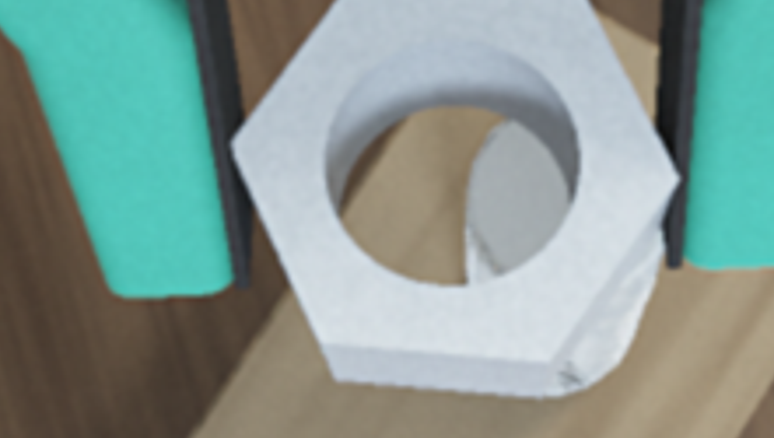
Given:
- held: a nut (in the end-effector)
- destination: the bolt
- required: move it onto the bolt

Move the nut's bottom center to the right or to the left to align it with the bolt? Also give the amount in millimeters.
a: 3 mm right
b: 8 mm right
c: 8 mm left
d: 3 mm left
b
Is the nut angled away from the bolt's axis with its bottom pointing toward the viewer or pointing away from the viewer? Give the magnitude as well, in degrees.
0°
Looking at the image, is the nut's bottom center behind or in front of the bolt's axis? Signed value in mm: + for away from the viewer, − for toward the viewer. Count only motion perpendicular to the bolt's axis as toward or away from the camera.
-3
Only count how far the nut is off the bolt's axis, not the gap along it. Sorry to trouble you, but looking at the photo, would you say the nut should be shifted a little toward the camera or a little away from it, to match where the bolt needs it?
away
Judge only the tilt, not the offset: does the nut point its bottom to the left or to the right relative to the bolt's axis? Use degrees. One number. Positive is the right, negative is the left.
0
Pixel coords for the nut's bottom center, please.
(454, 216)
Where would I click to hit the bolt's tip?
(571, 195)
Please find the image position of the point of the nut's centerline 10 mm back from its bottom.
(452, 177)
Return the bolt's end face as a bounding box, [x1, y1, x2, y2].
[474, 102, 670, 290]
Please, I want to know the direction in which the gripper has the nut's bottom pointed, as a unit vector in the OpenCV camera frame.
[0.08, 0.19, 0.98]
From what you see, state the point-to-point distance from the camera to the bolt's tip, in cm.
13.9 cm
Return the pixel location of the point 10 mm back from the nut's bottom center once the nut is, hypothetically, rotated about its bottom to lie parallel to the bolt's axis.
(452, 177)
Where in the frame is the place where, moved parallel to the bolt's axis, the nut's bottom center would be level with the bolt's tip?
(454, 223)
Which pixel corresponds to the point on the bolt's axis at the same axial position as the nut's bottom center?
(573, 188)
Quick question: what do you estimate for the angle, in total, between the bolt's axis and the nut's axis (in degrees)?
0°
